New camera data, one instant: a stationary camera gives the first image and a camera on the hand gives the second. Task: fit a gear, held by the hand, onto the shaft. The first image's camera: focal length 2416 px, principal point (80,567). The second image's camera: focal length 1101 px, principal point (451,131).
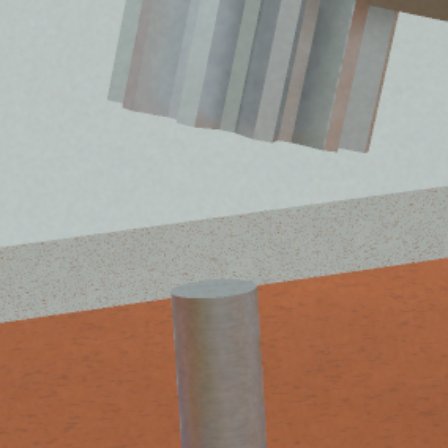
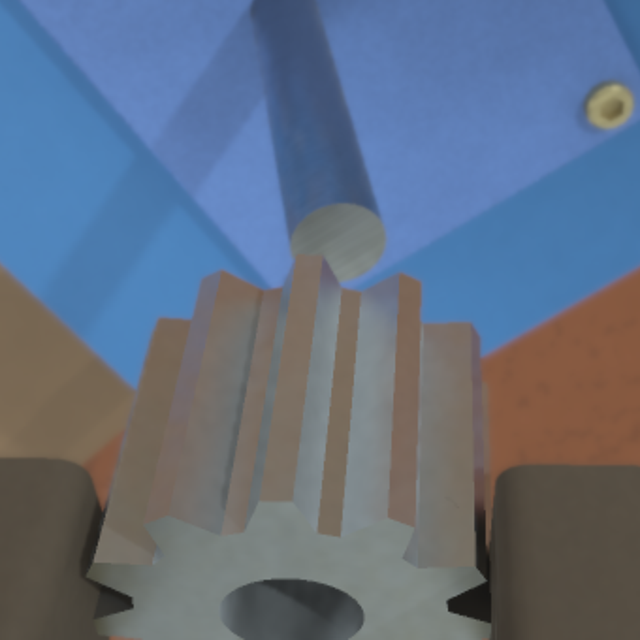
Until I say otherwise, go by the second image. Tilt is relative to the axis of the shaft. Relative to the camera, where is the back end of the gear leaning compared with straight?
Away from the camera
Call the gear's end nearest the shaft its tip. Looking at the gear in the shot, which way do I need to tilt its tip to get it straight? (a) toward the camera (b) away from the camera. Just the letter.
b
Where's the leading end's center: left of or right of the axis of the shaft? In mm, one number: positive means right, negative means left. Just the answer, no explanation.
-3.2
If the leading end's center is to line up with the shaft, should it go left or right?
right
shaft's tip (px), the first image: (213,288)
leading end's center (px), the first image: (237,124)
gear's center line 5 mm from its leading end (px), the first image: (249,66)
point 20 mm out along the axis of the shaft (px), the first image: (198,58)
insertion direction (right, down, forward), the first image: [0.08, 0.95, 0.32]
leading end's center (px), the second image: (319,373)
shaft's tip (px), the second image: (338,243)
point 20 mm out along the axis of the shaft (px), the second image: (381,425)
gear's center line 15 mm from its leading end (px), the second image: (295,584)
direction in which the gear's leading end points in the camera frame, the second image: [0.00, -0.63, 0.77]
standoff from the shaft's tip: 14.4 mm
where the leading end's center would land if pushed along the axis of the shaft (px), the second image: (297,249)
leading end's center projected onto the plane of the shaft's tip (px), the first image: (248,289)
